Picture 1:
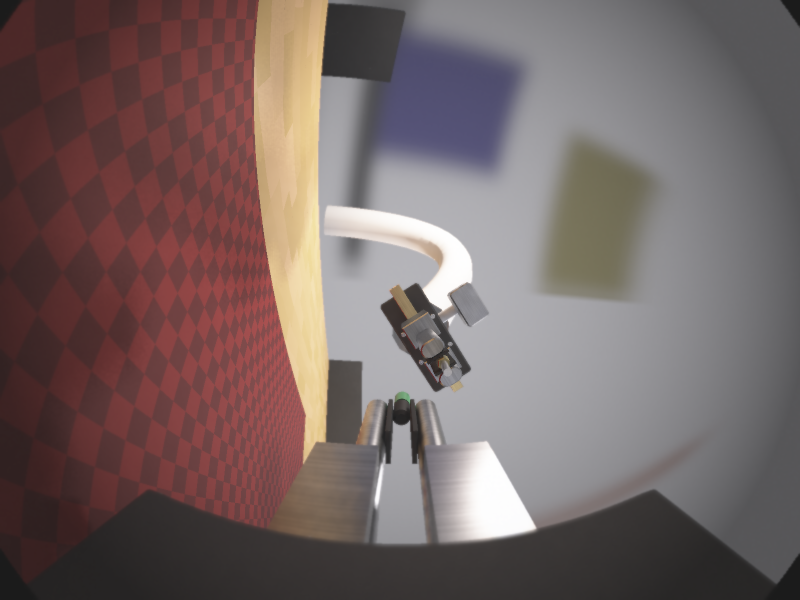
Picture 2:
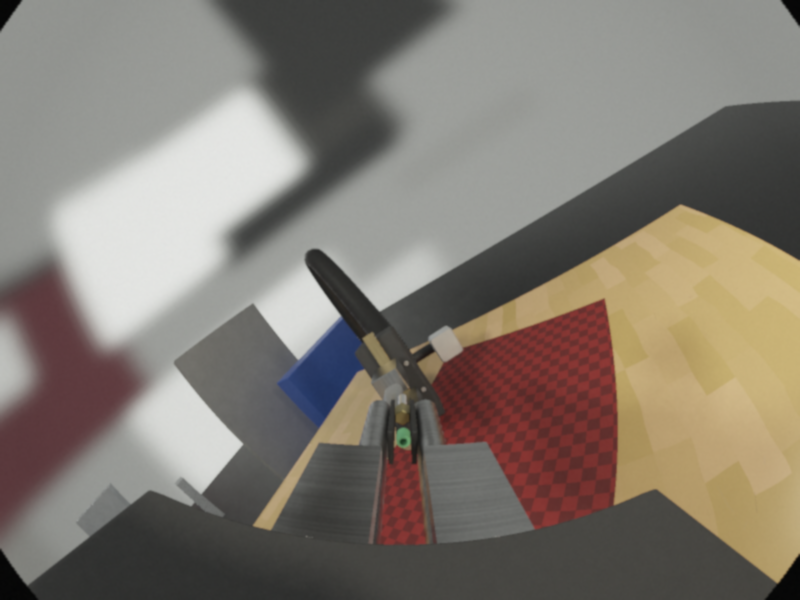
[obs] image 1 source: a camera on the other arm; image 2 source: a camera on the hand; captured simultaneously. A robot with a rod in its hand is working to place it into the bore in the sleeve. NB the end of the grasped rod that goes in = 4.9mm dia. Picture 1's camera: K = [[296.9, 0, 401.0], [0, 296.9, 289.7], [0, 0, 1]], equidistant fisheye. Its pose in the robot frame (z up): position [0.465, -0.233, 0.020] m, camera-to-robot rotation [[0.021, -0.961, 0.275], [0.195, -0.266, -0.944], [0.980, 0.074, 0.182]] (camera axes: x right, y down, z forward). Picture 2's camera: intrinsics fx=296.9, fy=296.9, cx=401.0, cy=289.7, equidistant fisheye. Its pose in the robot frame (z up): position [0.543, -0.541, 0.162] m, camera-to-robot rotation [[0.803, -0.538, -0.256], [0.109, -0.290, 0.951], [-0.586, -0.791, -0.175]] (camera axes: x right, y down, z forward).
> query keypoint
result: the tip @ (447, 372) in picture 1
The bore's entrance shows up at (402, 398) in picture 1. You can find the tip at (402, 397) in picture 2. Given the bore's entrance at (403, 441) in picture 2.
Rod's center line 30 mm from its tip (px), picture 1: (442, 360)
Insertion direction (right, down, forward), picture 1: [-0.03, 0.00, -1.00]
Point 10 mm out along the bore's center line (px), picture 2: (403, 449)
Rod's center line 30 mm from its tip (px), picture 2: (402, 416)
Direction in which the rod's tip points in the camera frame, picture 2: [0.00, 0.04, 1.00]
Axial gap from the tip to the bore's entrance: 0 mm
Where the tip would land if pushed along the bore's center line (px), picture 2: (402, 397)
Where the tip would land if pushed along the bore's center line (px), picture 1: (447, 372)
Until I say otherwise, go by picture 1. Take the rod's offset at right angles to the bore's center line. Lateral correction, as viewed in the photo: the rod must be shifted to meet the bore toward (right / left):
Left
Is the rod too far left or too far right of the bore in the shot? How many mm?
Right, 29 mm
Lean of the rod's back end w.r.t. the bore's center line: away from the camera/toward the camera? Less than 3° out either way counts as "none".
none
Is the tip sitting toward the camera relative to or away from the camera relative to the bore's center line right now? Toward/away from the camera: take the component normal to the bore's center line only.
Toward
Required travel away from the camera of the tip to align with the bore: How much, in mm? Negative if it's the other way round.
+11
